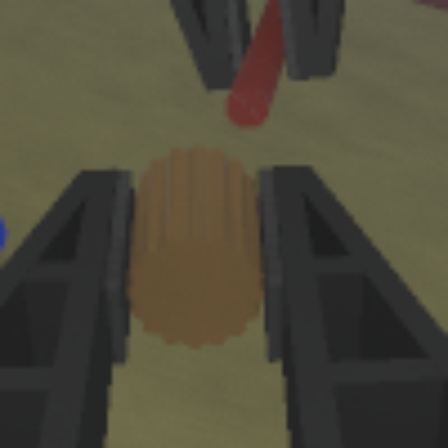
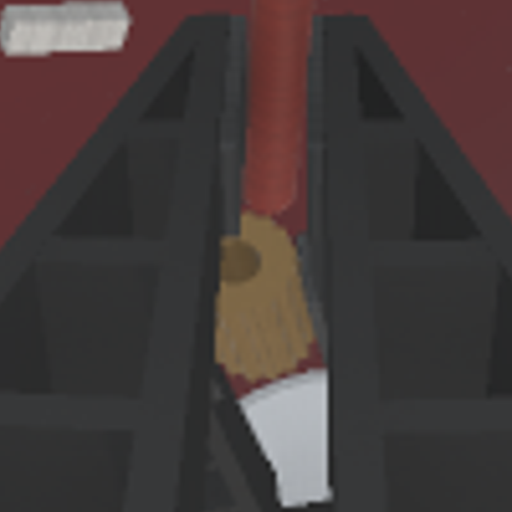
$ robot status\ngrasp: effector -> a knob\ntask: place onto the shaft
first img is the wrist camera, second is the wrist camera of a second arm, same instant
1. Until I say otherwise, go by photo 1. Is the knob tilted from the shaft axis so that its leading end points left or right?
left

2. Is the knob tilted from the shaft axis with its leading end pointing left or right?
left

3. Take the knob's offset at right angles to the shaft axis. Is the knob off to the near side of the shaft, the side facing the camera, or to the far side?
far

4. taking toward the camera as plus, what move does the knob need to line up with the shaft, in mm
+4 mm

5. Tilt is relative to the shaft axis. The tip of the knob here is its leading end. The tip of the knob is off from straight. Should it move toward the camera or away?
toward

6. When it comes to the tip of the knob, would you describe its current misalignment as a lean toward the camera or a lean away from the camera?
Away

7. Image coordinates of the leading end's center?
(196, 198)

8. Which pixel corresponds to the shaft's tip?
(246, 109)

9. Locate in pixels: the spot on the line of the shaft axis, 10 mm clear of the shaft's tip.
(235, 139)

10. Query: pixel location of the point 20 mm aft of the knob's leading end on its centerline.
(195, 280)

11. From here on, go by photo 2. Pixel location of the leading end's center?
(236, 262)

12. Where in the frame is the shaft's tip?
(269, 191)

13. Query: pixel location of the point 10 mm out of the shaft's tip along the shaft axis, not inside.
(266, 232)

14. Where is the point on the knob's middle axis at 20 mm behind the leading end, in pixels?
(258, 323)

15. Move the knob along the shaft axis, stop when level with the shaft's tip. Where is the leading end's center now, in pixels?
(240, 175)

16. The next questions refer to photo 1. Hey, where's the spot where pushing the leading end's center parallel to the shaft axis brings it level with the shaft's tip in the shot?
(225, 125)

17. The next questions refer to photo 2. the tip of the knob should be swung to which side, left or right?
right

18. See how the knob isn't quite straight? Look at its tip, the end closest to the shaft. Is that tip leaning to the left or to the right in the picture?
Left
